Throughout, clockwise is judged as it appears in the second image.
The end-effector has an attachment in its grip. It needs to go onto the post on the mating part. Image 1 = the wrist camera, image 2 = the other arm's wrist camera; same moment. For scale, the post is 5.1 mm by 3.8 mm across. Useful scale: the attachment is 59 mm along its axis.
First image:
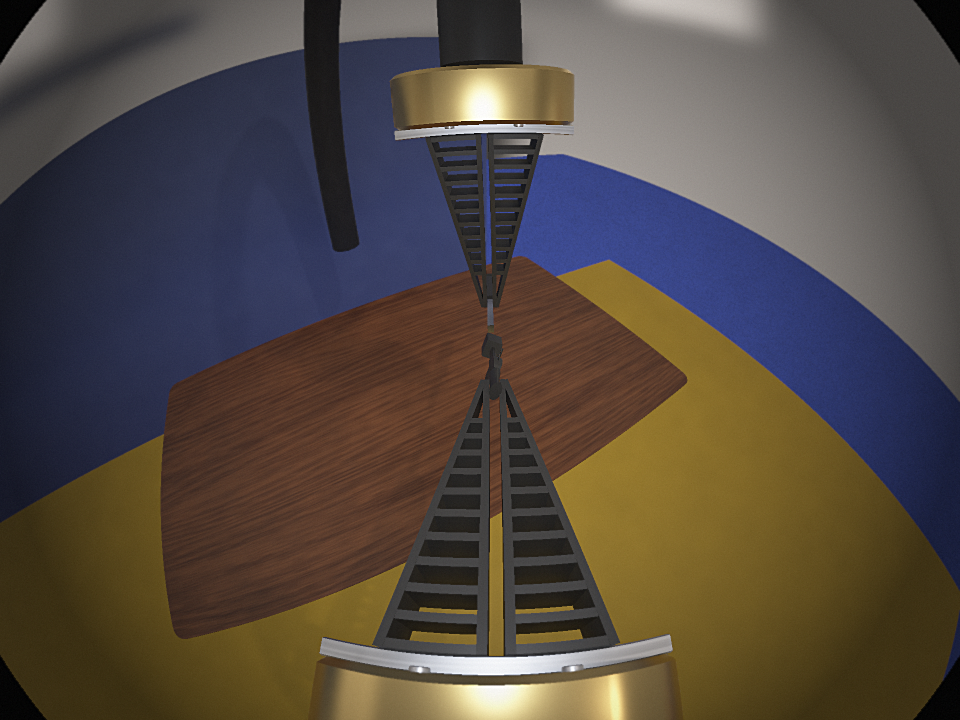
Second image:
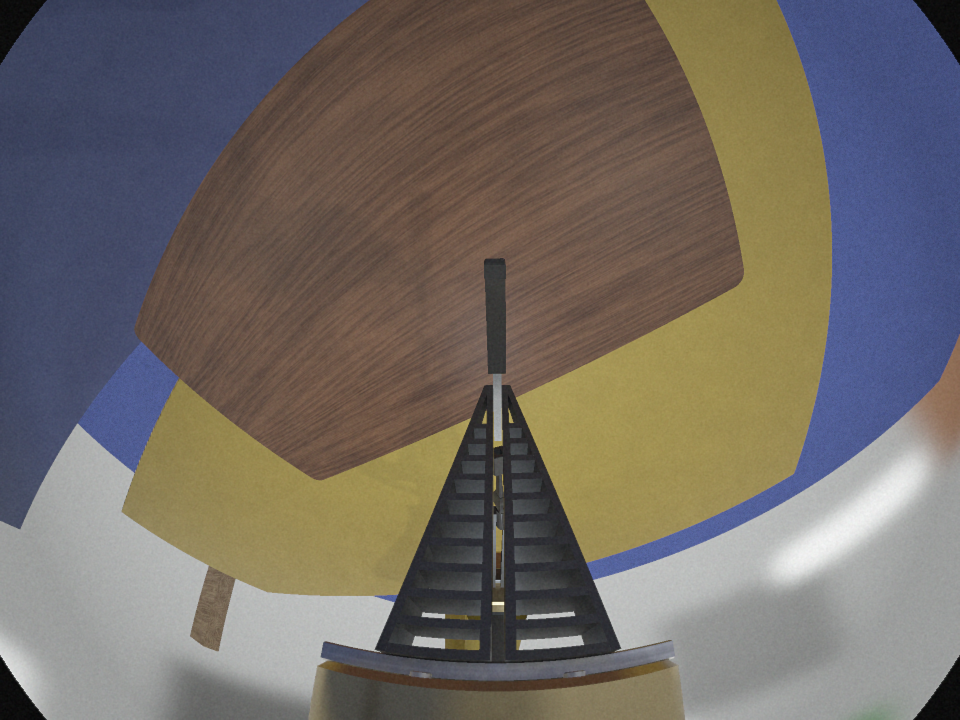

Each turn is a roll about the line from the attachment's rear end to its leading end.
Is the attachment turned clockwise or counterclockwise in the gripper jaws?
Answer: counterclockwise
